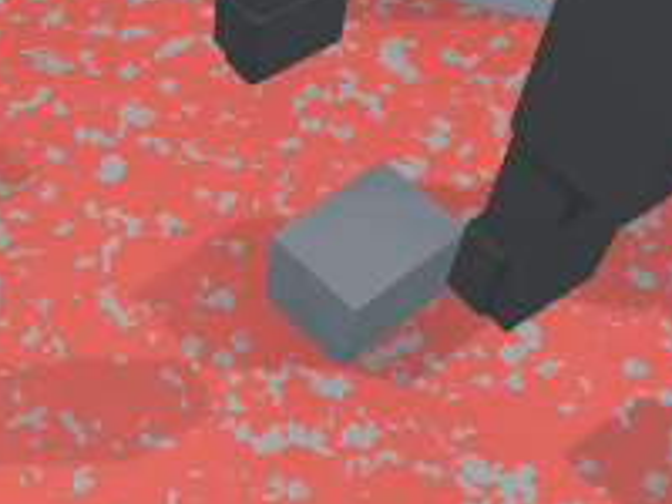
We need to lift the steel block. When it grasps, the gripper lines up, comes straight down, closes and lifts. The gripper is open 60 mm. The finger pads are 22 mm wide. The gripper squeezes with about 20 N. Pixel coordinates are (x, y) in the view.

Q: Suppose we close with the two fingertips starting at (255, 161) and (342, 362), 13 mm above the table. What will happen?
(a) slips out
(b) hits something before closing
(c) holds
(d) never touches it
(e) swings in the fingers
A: c
